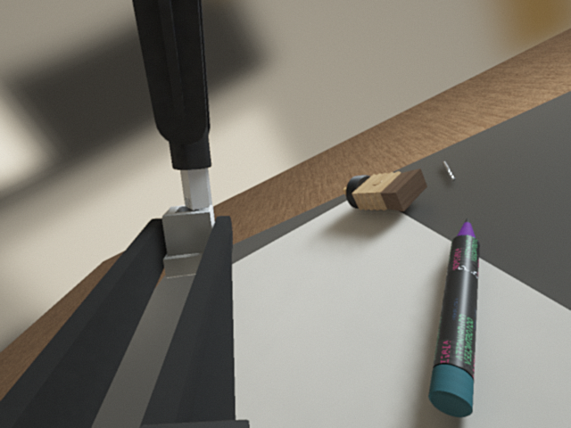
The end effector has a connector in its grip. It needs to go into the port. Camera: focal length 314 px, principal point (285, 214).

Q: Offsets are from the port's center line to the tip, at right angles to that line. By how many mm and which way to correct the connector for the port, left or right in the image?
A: 3.1 mm left
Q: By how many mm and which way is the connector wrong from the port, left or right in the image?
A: 3.1 mm right
